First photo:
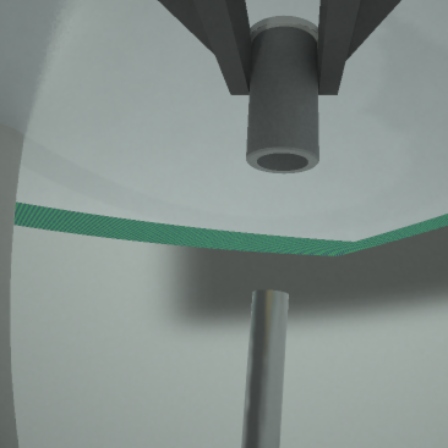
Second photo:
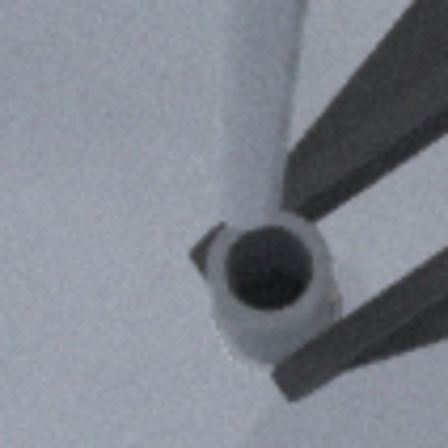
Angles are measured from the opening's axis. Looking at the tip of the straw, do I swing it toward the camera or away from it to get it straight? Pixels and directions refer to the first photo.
Toward

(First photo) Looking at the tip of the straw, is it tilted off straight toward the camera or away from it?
Away

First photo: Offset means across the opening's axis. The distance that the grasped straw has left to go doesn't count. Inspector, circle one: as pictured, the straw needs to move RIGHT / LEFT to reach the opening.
Right

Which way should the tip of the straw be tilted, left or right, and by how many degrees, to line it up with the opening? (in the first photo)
Left, 3 degrees

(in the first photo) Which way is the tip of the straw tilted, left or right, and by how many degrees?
Right, 3 degrees
